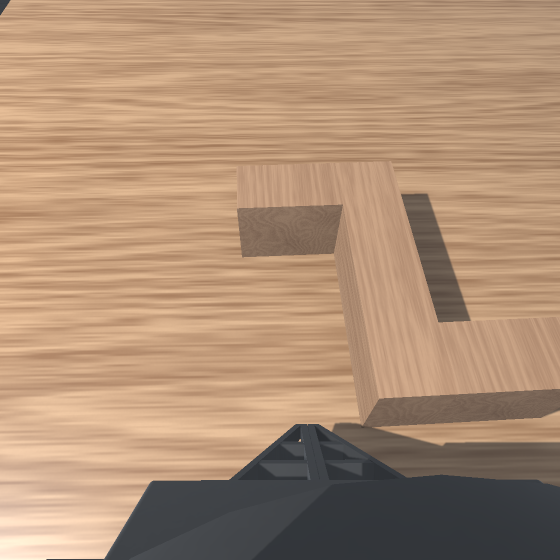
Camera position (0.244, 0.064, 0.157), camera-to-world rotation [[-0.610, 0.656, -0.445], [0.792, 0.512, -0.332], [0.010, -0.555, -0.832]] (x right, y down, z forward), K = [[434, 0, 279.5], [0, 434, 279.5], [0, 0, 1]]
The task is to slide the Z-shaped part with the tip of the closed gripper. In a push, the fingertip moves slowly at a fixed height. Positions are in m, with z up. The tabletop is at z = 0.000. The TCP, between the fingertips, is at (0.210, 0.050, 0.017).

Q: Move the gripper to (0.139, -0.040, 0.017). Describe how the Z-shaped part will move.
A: It slides, and turns clockwise by about 20° (seen from above).

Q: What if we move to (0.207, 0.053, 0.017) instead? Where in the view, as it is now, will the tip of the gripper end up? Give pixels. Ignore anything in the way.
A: (321, 428)

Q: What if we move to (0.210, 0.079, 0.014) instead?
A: (387, 495)
